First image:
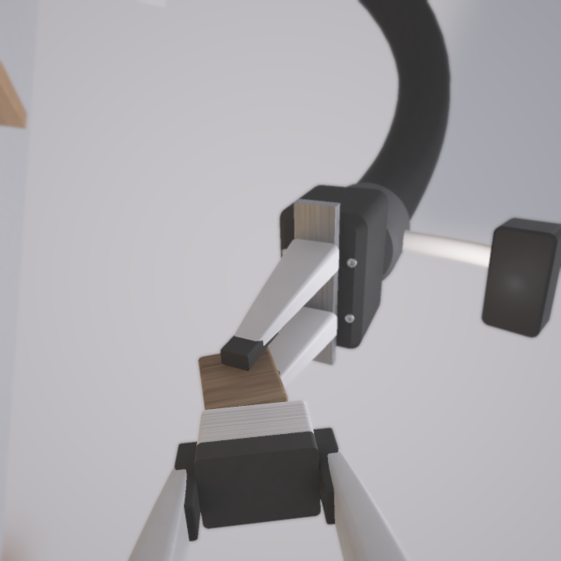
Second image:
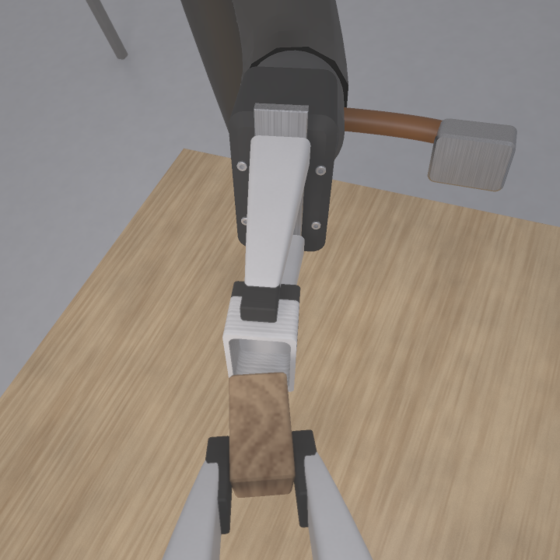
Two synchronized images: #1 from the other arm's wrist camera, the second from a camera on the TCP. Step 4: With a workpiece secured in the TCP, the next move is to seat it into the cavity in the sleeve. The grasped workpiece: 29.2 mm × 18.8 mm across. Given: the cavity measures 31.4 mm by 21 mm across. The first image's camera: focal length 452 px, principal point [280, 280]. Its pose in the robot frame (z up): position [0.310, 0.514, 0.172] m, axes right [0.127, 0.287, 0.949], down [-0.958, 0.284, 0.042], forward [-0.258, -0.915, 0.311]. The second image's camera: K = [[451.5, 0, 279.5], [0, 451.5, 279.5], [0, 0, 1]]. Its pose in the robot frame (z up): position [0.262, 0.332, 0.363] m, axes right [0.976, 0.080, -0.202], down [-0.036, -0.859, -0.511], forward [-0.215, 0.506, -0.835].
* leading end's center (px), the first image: [249, 422]
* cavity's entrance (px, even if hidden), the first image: [256, 436]
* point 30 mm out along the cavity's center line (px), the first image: [253, 389]
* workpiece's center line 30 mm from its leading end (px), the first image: [236, 371]
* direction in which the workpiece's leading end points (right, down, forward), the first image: [0.24, 0.43, -0.87]
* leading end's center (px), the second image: [258, 388]
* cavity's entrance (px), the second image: [260, 365]
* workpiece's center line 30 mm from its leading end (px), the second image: [262, 481]
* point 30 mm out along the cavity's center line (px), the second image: [249, 448]
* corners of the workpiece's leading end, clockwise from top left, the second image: [230, 375], [284, 371], [282, 400], [235, 403]
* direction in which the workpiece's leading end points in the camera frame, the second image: [-0.07, -0.83, 0.56]
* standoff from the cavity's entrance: 8.0 mm
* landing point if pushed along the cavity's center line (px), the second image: [260, 368]
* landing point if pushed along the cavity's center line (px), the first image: [249, 437]
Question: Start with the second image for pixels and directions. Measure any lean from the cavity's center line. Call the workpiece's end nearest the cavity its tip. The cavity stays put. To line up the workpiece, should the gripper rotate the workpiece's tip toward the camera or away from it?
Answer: Rotate the tip 8° away from the camera.
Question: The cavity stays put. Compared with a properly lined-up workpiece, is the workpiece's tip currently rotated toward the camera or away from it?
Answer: The tip is rotated 8° toward the camera.
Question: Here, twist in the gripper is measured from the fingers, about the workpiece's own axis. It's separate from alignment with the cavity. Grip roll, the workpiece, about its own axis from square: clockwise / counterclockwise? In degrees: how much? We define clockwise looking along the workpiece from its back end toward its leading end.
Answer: clockwise, 1 deg
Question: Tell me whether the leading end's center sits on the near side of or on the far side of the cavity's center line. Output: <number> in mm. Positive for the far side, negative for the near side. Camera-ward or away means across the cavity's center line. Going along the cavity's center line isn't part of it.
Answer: 2.3
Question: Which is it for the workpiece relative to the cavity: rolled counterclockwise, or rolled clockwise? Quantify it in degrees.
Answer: clockwise, 1 deg
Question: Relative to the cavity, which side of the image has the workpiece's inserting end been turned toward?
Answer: Left
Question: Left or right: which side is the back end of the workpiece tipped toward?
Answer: Right
